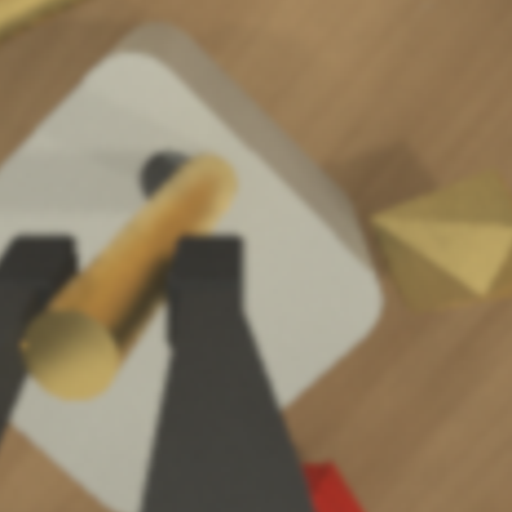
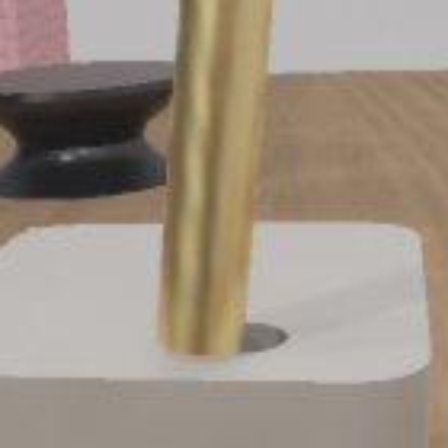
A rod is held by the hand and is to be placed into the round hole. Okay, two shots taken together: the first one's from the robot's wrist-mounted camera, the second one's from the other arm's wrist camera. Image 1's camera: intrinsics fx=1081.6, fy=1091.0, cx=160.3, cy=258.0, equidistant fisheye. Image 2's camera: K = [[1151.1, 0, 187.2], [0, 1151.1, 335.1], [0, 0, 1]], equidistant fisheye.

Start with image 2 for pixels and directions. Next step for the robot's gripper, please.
Swing the rod's back end 7 deg left and 5 deg toward the camera, pivoting on its tip. Move the rod 0.53 cm right and 0.37 cm away from the camera. Then slide it straight in.
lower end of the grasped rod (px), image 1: (207, 183)
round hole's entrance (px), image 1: (170, 181)
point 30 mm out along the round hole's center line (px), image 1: (155, 230)
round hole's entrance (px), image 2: (243, 337)
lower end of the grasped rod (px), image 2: (199, 342)
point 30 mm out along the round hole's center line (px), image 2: (233, 90)
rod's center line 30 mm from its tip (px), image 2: (219, 87)
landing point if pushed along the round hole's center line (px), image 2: (199, 350)
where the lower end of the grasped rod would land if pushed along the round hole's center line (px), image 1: (207, 182)

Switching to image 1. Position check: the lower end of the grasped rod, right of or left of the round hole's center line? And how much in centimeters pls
right, 0.65 cm

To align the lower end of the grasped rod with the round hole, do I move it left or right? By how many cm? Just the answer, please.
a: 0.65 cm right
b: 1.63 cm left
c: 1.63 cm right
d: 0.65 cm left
d
